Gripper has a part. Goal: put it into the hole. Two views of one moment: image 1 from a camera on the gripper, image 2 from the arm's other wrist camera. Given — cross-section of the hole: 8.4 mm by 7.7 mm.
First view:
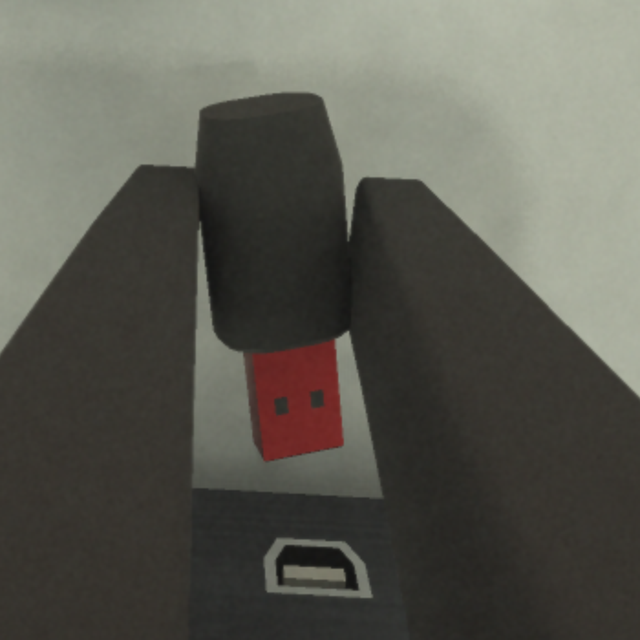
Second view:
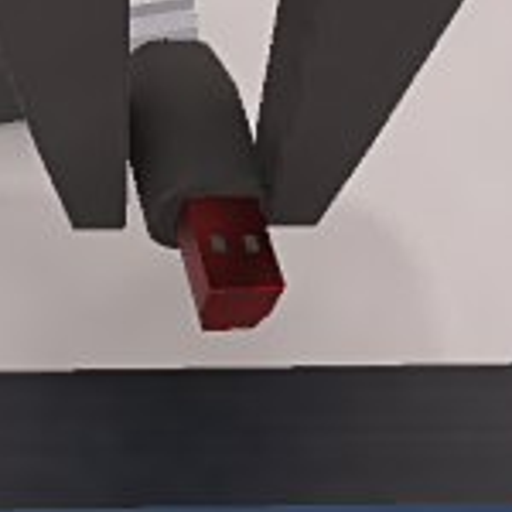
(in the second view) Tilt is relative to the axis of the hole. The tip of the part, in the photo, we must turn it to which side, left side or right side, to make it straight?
left
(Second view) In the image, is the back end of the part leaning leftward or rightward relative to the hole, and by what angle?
Leftward, 10°
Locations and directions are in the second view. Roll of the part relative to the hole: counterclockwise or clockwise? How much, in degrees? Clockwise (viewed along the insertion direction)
counterclockwise, 12 degrees
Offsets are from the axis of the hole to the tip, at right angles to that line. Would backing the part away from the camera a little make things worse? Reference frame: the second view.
No
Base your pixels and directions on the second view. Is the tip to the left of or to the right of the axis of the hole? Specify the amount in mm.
left, 3.5 mm
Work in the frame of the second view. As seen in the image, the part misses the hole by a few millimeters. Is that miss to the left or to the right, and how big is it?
To the left, 3.5 mm
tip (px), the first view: [294, 439]
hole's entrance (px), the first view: [315, 566]
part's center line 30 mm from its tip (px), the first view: [264, 144]
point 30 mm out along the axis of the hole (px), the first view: [345, 301]
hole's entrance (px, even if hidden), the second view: [286, 447]
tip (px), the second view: [238, 311]
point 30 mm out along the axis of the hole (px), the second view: [262, 192]
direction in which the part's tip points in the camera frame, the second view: [0.18, 0.86, -0.49]
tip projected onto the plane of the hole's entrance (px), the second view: [248, 446]
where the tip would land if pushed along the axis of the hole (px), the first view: [281, 566]
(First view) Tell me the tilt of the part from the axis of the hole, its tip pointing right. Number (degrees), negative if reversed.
+10
